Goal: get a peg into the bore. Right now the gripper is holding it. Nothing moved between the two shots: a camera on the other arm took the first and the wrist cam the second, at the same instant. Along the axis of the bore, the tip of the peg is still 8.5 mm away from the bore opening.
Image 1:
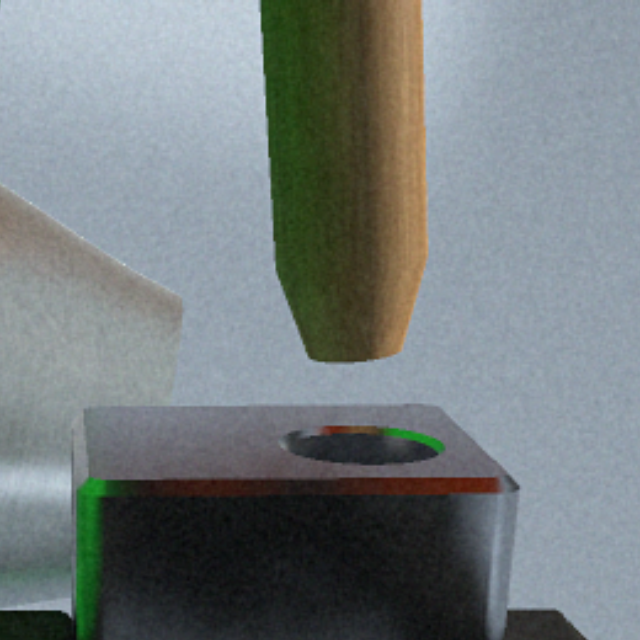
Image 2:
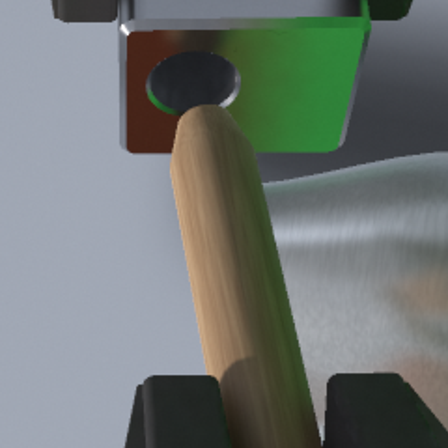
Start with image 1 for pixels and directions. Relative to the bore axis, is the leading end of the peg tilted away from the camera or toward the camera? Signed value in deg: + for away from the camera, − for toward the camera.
2.1
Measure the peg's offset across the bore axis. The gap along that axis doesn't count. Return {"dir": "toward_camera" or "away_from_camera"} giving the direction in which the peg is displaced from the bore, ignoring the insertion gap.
{"dir": "toward_camera"}
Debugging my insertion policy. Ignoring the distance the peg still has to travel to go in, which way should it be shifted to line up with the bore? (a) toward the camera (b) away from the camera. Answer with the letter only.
b
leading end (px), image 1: [354, 351]
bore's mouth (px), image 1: [361, 444]
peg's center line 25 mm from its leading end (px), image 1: [342, 47]
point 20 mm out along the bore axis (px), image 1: [377, 214]
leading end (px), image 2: [204, 123]
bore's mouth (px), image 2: [193, 85]
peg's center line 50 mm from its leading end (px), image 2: [263, 412]
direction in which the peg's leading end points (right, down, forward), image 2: [-0.12, -0.86, 0.50]
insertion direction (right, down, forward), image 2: [-0.01, -0.87, 0.49]
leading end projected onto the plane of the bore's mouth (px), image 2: [202, 81]
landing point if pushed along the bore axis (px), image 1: [348, 446]
